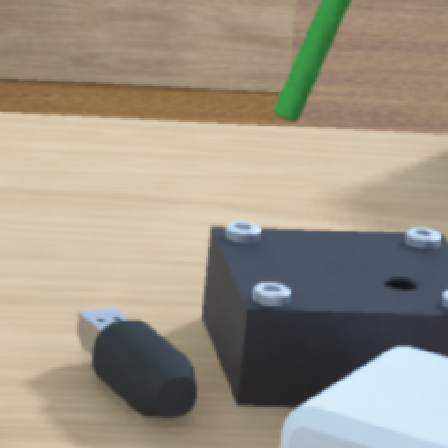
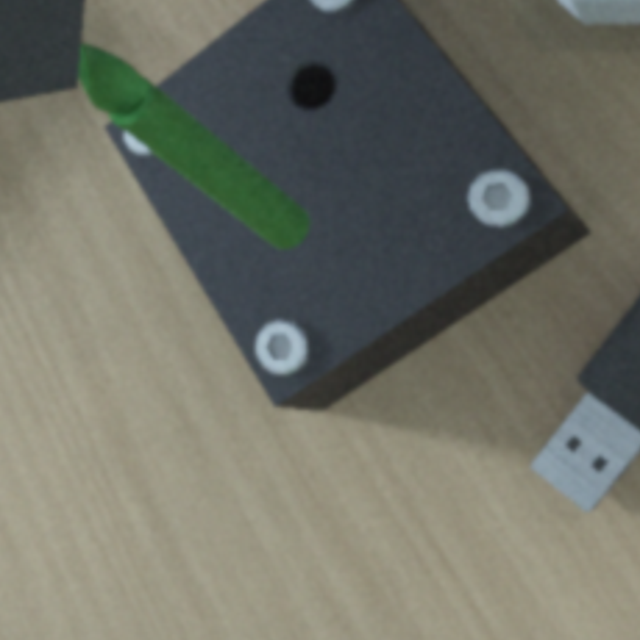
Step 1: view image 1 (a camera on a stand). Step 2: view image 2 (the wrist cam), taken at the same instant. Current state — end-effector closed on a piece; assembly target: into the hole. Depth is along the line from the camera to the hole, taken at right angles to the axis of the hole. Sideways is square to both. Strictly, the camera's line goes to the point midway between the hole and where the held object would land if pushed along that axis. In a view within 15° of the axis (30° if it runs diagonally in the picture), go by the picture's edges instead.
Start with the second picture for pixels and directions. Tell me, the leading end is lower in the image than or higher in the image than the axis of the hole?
lower
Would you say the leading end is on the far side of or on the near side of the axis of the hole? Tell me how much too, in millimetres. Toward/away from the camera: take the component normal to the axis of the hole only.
near side, 20 mm
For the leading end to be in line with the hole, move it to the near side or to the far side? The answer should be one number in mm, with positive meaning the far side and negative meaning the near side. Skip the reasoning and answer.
20
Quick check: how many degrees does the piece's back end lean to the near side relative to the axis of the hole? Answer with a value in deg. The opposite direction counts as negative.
-16
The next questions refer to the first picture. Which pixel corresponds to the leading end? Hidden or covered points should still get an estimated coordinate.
(284, 116)
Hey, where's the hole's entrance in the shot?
(401, 283)
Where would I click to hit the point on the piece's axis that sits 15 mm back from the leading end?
(315, 46)
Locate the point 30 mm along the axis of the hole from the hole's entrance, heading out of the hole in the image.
(418, 135)
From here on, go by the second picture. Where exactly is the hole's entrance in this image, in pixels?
(311, 85)
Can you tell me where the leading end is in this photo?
(290, 228)
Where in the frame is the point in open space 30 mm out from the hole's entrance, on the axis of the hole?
(228, 25)
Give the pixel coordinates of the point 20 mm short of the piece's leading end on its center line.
(194, 151)
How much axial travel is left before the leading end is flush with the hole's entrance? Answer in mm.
30 mm
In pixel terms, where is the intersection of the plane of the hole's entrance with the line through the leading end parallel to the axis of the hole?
(370, 262)
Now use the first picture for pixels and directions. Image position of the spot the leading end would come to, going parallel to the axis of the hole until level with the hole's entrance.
(269, 265)
